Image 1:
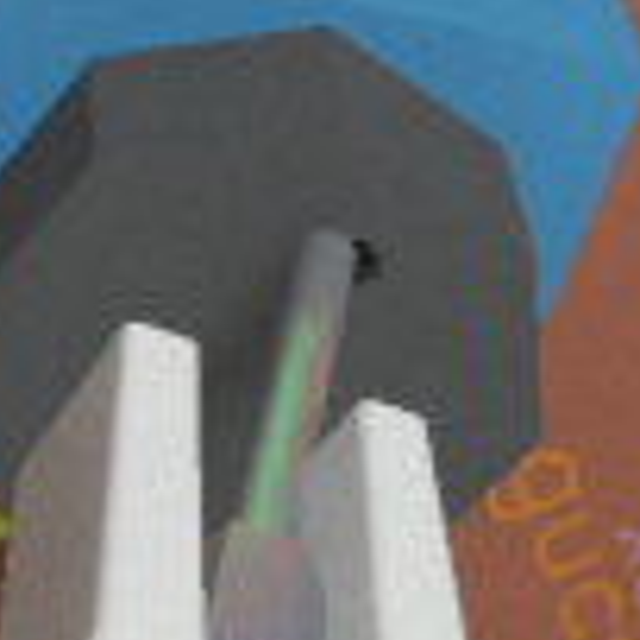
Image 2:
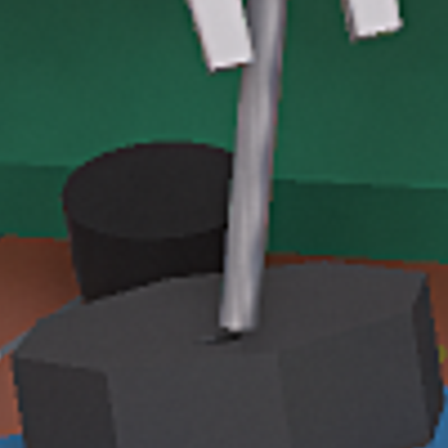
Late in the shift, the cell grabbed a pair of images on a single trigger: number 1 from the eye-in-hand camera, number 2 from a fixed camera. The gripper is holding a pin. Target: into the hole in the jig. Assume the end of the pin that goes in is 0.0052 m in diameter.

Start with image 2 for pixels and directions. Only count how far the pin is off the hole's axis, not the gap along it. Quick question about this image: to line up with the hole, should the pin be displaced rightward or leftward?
It should be displaced leftward.

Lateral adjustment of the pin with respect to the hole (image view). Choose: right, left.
Left

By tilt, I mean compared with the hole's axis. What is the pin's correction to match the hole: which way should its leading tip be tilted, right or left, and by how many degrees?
Right, 14 degrees

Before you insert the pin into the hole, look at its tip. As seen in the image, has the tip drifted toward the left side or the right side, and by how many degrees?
The left side, 14 degrees

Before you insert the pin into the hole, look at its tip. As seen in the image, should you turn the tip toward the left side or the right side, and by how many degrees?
The right side, 14 degrees

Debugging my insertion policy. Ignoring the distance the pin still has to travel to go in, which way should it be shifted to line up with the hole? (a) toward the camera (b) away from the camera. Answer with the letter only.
b

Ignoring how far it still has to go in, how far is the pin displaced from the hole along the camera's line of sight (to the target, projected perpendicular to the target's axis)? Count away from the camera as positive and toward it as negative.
-1.3 mm

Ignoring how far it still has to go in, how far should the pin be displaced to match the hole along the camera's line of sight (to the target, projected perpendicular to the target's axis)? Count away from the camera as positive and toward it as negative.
+1.3 mm
